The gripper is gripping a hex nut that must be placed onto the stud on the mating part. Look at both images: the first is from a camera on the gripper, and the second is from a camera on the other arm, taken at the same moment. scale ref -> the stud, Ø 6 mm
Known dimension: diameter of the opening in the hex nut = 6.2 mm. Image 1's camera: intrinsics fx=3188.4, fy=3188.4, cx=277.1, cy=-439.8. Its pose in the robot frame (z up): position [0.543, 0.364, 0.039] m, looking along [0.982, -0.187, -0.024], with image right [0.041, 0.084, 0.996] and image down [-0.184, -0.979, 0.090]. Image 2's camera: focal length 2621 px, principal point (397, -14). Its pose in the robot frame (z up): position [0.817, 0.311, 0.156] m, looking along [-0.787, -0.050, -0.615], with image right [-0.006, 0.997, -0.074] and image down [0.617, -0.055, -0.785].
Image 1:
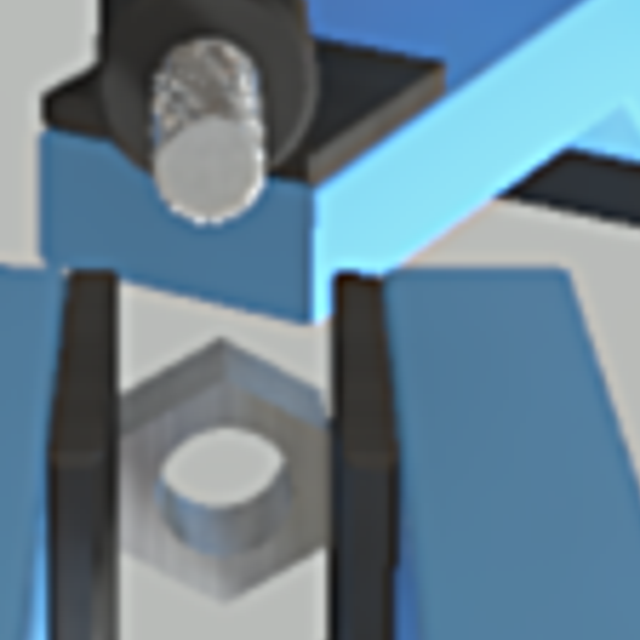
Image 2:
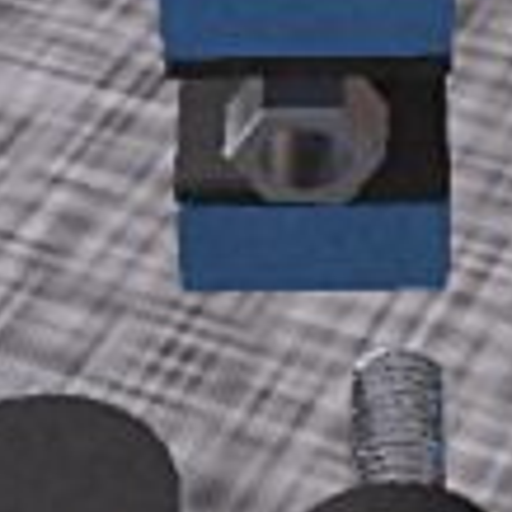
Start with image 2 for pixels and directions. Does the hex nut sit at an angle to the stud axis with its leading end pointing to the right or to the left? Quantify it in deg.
left, 1°
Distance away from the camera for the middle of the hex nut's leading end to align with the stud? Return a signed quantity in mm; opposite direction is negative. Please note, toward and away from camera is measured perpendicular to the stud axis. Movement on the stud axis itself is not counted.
0.1
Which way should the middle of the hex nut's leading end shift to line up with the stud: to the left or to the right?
right
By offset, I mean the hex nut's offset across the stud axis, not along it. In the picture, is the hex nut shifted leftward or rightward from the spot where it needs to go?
It's shifted leftward.
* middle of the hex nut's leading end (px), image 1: (219, 444)
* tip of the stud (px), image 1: (208, 170)
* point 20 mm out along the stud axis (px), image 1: (215, 332)
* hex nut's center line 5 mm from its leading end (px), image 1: (225, 492)
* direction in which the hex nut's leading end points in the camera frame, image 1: [-0.07, -0.17, 0.98]
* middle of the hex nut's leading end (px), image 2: (304, 159)
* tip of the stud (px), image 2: (397, 375)
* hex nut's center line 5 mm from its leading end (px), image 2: (307, 106)
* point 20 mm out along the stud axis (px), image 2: (397, 147)
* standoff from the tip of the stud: 18.6 mm
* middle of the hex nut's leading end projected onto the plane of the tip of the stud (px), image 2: (296, 372)
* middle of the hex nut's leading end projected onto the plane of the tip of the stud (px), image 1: (213, 283)
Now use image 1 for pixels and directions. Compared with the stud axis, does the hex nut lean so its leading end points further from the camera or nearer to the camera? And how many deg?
further, 1°
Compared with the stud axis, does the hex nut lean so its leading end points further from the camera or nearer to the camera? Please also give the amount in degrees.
further, 1°
